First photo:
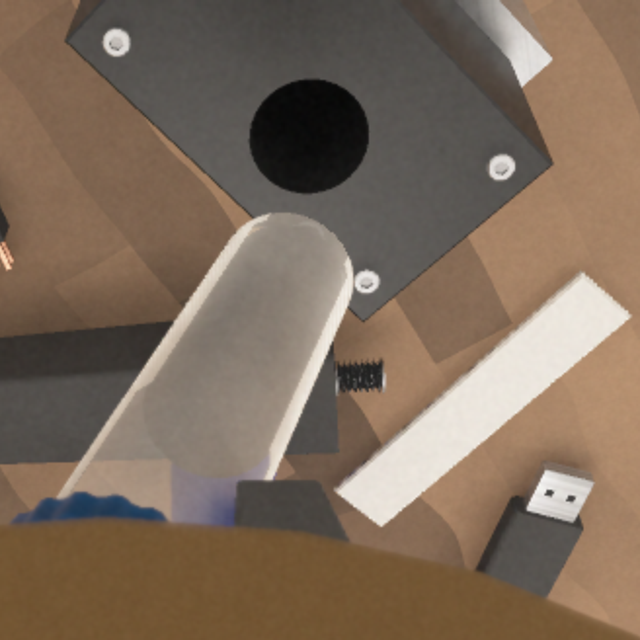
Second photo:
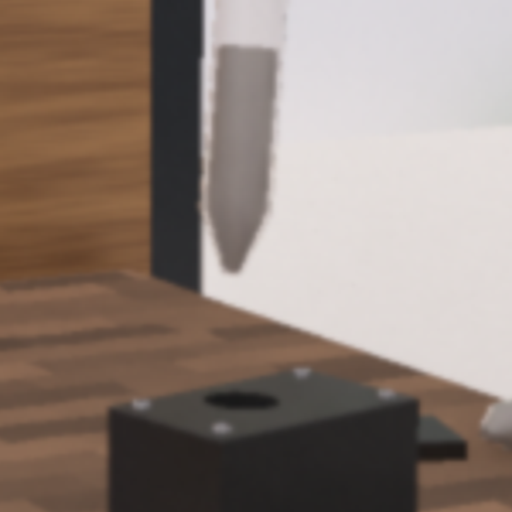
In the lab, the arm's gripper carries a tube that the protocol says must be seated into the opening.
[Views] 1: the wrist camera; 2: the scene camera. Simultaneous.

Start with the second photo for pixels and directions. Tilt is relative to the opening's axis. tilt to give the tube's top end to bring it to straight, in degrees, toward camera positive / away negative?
+11.8°
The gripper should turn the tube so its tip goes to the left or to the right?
So the tip goes to the right.
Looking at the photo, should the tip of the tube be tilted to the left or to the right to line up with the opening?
To the right.
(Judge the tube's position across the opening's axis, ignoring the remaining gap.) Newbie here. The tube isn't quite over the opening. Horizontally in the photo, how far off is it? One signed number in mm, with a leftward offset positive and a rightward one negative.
+2.5 mm
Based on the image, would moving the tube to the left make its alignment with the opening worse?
Yes
